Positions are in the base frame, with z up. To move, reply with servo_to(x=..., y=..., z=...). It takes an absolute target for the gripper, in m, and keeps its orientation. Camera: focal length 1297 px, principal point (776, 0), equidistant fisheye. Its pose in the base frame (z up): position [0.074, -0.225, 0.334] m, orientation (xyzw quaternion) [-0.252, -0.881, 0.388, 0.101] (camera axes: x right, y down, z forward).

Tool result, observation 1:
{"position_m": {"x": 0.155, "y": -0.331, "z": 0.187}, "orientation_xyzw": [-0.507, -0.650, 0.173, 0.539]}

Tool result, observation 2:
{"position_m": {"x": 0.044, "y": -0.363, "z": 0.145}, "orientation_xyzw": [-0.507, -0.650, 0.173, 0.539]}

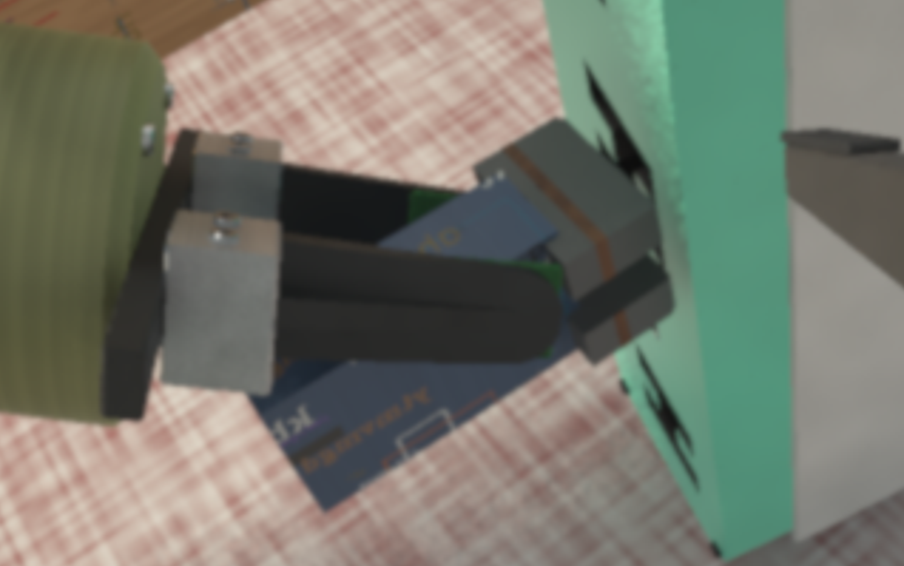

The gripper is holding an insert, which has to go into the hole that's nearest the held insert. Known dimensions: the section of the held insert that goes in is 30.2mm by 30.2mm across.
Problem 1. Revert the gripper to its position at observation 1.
servo_to(x=0.155, y=-0.331, z=0.187)
